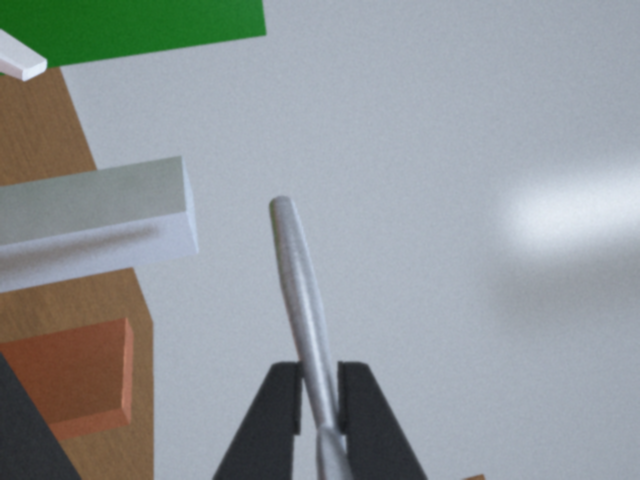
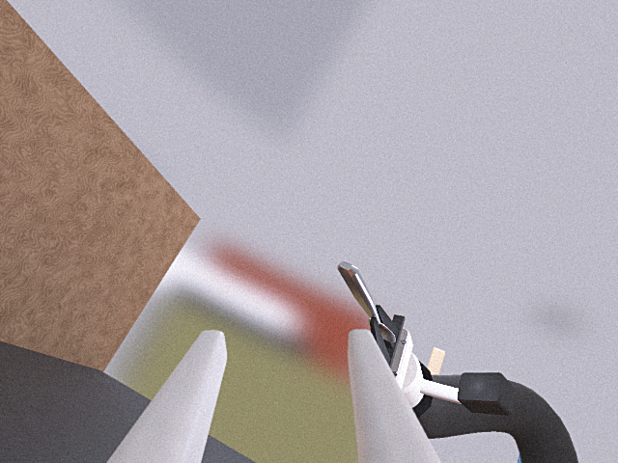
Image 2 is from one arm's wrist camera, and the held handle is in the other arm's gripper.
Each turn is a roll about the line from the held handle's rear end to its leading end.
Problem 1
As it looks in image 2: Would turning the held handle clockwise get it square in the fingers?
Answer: No
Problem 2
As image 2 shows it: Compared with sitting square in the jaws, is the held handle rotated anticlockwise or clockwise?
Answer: Clockwise
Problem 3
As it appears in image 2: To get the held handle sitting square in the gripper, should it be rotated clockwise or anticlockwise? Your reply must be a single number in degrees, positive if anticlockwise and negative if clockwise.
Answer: 16
